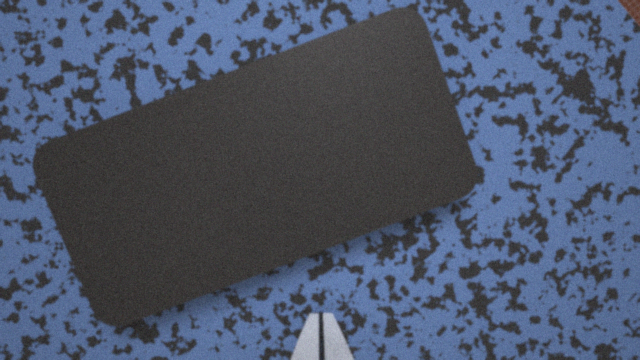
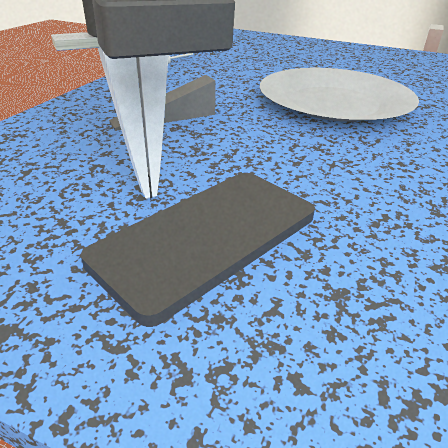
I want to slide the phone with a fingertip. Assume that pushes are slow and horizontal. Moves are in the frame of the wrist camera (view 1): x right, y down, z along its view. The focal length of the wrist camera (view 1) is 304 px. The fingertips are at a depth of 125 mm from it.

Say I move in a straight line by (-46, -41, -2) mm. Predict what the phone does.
It slides, and turns clockwise by about 20° (seen from above).

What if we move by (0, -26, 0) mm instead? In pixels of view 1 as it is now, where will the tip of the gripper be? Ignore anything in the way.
(321, 262)
